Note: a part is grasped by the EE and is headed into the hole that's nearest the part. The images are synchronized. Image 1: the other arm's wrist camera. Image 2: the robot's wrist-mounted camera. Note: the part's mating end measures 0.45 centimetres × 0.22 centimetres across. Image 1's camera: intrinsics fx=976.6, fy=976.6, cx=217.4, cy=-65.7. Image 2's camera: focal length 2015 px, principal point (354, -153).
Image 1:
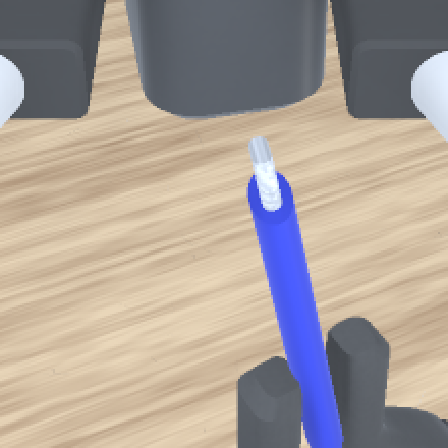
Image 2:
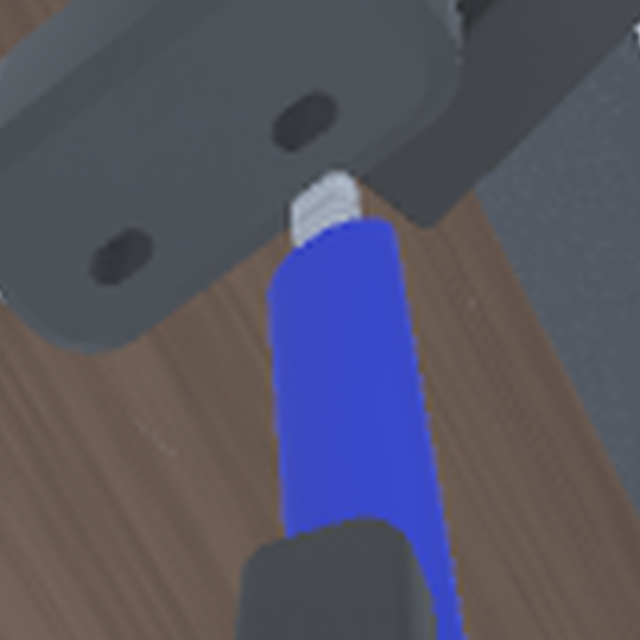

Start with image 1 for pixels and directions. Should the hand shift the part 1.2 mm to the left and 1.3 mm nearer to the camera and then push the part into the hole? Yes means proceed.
No. That move goes the wrong way. Tilt the part's tail end 10° to the left and 2° nearer to the camera, pivoting on its tip. Move the part 1.2 mm to the left and 1.3 mm further from the camera. Then guide it straight in.
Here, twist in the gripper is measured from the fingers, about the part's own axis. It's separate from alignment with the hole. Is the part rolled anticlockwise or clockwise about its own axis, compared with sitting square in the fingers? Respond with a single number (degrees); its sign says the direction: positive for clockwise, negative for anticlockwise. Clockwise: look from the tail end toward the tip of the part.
-21
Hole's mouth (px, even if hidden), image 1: (249, 57)
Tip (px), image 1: (259, 150)
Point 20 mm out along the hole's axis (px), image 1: (249, 199)
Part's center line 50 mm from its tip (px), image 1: (320, 421)
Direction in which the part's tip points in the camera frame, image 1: [-0.19, -0.84, -0.50]
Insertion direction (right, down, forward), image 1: [-0.02, -0.88, -0.48]
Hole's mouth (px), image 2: (304, 121)
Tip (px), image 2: (323, 197)
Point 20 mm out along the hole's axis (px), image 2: (286, 270)
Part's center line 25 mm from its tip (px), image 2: (357, 488)
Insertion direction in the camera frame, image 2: [0.02, -0.29, 0.96]
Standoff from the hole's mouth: 11.5 mm
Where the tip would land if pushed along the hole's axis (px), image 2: (330, 118)
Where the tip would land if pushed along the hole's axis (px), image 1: (260, 64)
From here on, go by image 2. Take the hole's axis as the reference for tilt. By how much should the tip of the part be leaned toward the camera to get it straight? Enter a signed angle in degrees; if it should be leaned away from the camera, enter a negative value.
-7°
